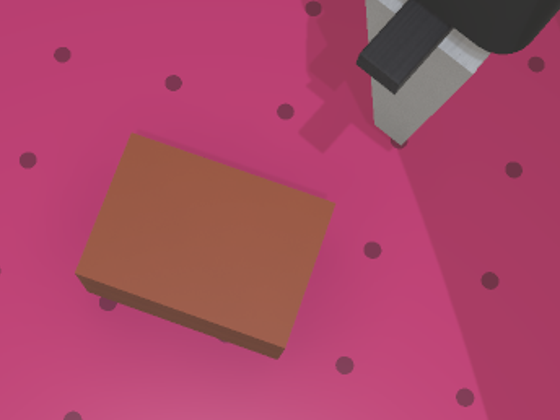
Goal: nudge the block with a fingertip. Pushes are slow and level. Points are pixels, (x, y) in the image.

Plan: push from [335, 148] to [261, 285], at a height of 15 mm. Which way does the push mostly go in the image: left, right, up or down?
down

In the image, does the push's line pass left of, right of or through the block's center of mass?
Right of it

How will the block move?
It slides, and turns clockwise by about 40° (seen from above).
